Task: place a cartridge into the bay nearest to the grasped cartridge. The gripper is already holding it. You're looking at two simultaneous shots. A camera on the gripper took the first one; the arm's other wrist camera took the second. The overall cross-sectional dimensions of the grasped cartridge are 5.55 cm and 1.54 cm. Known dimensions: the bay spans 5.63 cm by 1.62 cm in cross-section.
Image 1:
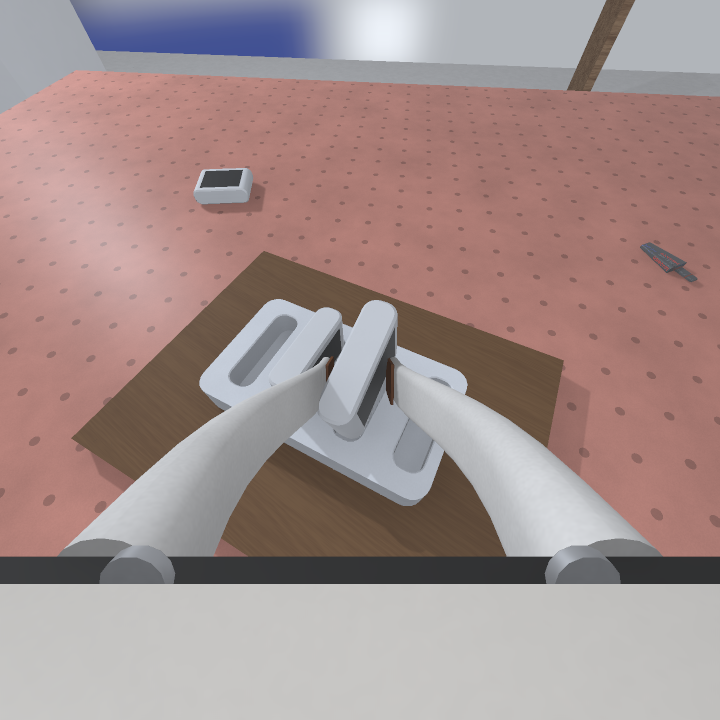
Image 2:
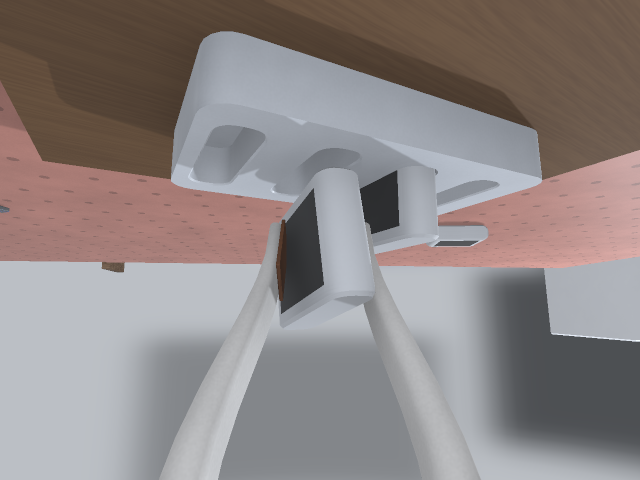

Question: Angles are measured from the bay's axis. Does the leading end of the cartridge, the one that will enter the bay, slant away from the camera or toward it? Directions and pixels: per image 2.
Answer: away
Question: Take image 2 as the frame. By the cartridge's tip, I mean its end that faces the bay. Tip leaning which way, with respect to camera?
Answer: Away from the camera.
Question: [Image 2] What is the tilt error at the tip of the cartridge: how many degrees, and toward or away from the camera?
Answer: 12° away from the camera
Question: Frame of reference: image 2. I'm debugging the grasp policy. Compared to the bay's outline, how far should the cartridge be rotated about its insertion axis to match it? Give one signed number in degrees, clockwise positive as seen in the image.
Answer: 3°
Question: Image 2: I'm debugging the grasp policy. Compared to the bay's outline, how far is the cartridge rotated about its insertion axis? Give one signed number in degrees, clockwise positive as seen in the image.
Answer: -3°
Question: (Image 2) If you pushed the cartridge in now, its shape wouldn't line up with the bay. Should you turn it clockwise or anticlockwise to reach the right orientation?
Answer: Turn it clockwise.
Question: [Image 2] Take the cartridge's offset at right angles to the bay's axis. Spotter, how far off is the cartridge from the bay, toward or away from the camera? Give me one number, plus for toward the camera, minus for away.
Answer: +1.9 mm
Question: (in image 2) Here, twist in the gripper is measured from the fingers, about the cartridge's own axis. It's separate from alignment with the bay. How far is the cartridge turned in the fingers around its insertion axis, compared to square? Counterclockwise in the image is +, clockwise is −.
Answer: -24°
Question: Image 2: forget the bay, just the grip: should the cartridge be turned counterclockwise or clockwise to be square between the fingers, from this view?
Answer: counterclockwise
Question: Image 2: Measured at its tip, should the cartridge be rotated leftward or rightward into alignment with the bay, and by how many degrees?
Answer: Rightward, 5°
